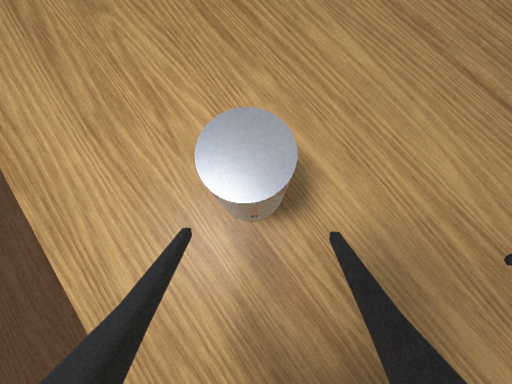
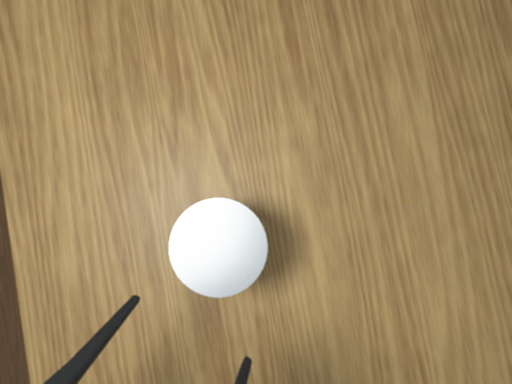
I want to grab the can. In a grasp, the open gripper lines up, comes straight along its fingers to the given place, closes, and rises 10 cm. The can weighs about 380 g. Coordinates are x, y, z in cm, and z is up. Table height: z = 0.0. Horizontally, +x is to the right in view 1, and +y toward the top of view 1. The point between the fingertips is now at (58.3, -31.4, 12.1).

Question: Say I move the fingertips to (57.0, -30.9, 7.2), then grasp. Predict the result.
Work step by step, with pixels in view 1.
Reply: Open fingertips: (193, 230) and (296, 232)
Their height above the table: 7.2 cm
Way in: clear.
Between the pads: nothing. They close 1.6 cm to the side of it.
Answer: The fingers miss it, and close on air.
